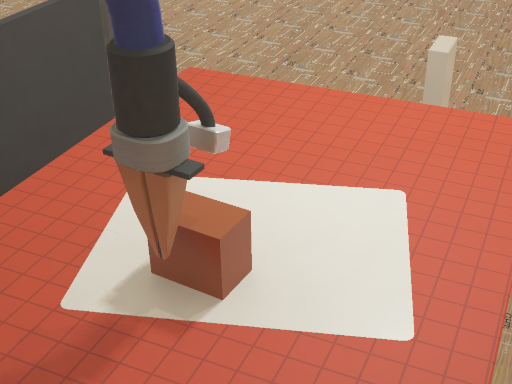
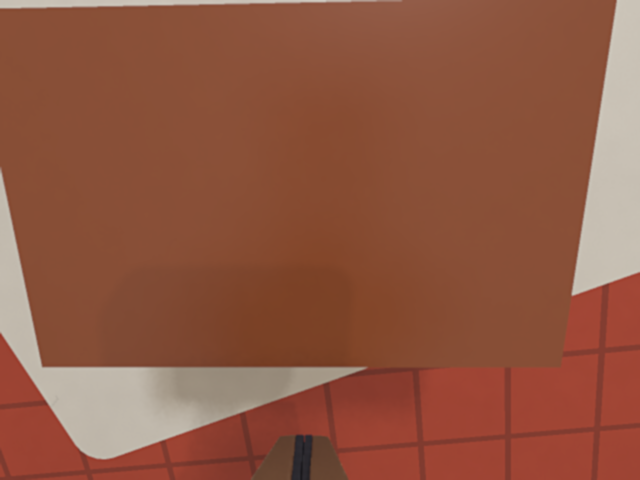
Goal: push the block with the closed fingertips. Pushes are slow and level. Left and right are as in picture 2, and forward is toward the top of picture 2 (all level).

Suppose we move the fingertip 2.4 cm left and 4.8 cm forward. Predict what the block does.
It slides, and turns clockwise by about 20° (seen from above).
